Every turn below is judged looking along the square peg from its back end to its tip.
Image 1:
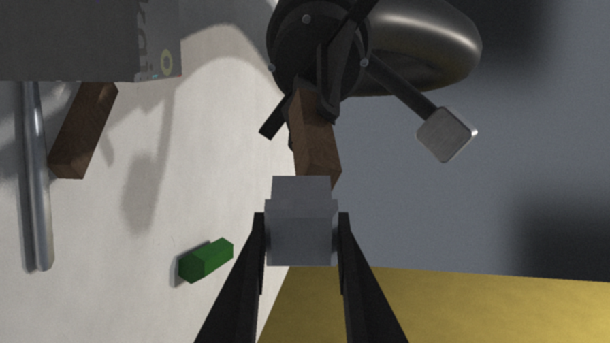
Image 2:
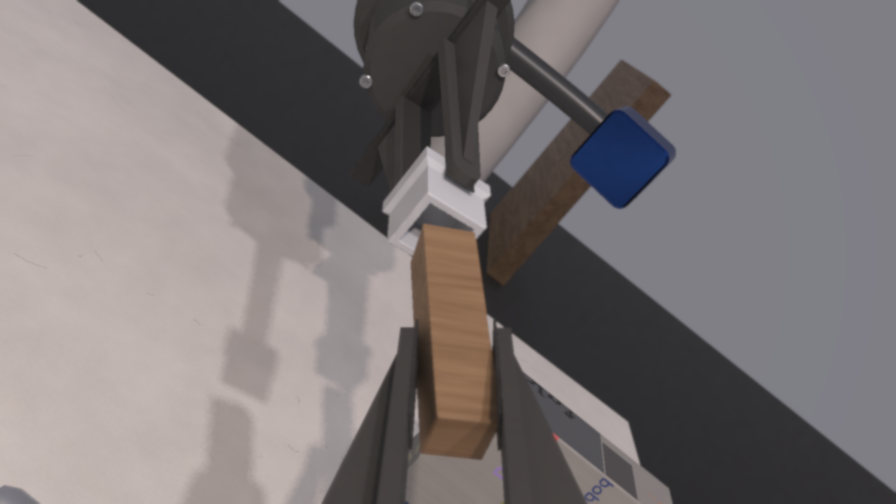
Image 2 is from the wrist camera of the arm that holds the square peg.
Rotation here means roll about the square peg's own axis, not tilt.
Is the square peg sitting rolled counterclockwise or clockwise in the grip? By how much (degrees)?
16 degrees clockwise
